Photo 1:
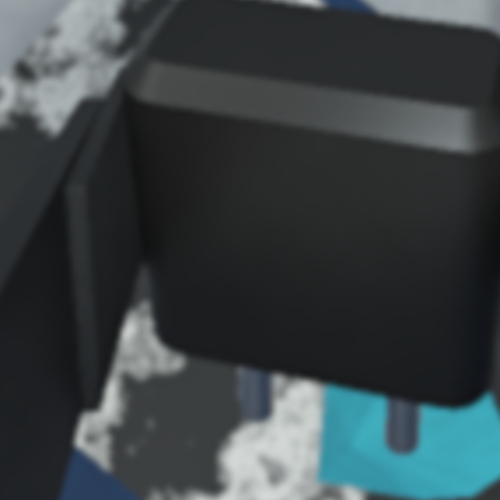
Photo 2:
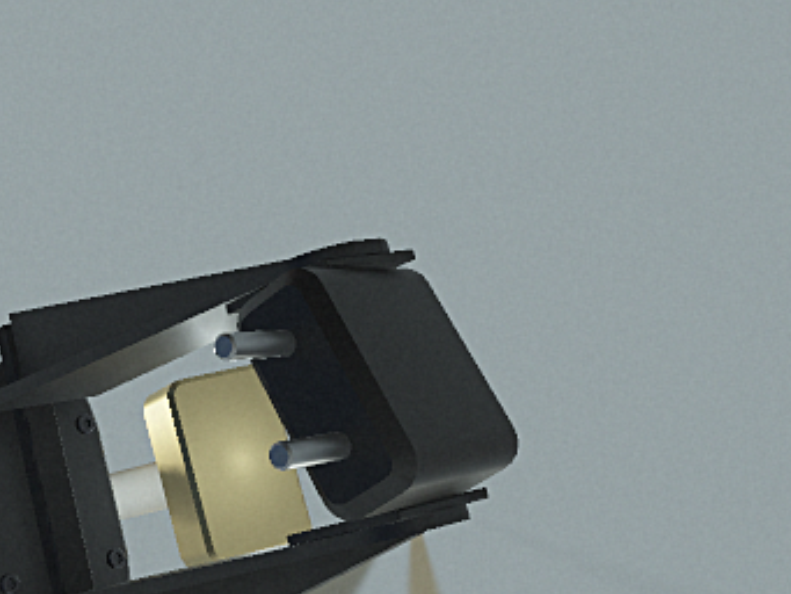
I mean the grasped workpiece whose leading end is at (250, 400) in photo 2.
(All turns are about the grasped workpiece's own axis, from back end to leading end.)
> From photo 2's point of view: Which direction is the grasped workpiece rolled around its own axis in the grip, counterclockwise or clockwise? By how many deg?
15° counterclockwise

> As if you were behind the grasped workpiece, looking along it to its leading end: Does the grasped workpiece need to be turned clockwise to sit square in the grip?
no

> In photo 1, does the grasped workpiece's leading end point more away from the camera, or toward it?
away

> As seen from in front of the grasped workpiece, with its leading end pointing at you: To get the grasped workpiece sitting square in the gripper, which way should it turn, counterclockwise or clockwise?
clockwise
